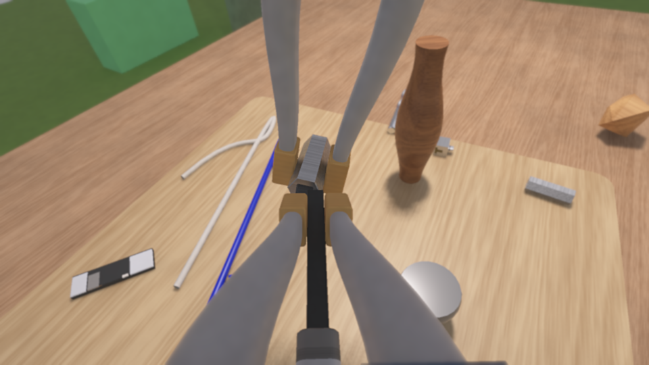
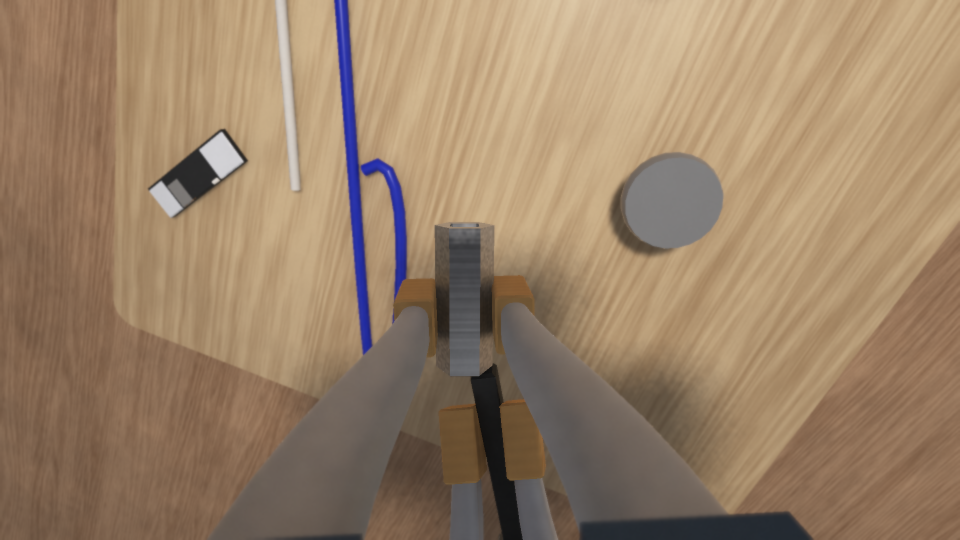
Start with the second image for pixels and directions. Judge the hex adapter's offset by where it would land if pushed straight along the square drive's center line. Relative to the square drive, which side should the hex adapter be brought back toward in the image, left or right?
Right

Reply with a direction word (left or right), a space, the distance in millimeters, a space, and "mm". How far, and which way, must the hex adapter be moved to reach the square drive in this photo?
right 4.5 mm

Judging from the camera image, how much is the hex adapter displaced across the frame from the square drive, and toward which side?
4.5 mm toward the left

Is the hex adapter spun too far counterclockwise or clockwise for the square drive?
Counterclockwise

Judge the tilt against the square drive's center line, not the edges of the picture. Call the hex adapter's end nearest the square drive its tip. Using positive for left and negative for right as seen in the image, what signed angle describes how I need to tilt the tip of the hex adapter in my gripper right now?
-11°

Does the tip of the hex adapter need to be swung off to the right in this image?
Yes.

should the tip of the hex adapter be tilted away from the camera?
yes

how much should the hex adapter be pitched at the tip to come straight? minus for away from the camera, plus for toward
-4°

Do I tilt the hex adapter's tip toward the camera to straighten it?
No.
